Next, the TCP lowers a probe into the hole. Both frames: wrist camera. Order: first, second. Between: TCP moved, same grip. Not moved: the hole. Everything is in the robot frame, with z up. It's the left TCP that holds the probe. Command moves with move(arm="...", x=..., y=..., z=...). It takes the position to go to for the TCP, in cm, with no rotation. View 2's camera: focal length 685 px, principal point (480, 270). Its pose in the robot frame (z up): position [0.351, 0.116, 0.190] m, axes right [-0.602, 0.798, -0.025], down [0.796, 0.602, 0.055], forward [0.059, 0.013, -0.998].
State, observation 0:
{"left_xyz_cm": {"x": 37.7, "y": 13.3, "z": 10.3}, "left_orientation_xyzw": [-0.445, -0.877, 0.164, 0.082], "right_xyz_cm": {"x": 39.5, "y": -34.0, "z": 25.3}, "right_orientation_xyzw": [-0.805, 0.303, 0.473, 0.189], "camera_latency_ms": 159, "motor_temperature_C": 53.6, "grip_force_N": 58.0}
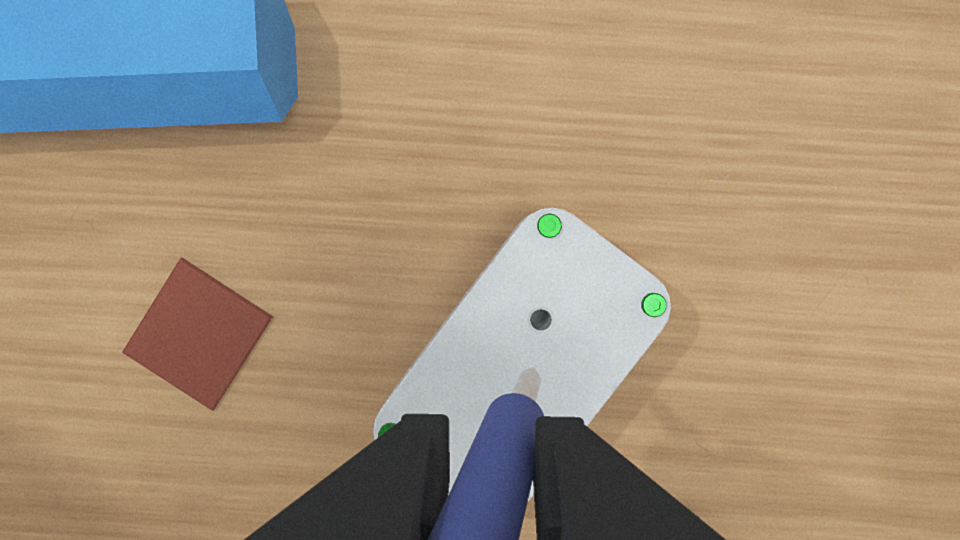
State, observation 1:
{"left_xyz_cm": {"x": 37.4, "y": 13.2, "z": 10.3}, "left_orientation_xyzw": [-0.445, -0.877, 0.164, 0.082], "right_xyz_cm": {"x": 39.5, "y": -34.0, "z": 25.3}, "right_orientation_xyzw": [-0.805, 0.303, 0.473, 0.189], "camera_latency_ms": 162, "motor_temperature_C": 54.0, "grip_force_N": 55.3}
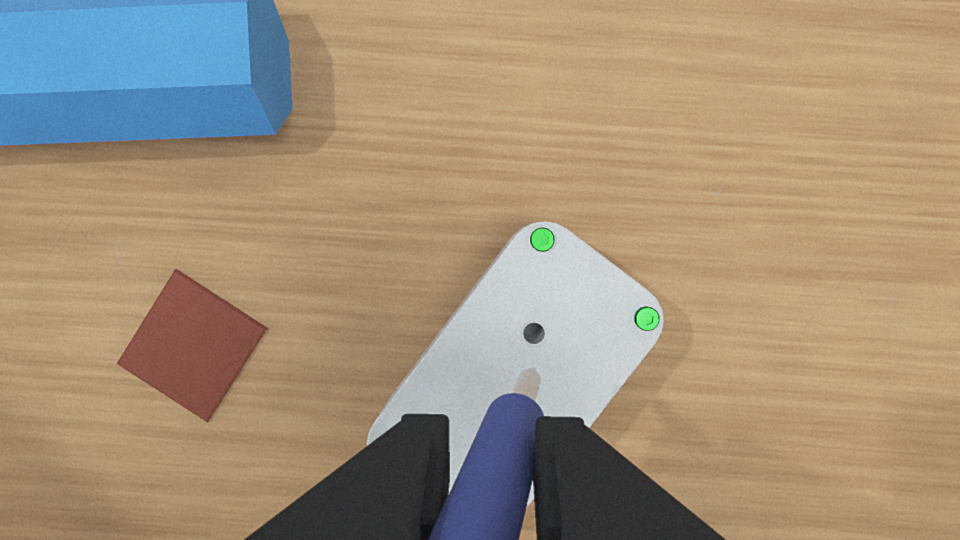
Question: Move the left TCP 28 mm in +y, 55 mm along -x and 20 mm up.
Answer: move(arm="left", x=31.9, y=16.0, z=12.3)

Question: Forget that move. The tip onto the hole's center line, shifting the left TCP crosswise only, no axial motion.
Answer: move(arm="left", x=37.3, y=13.4, z=10.3)
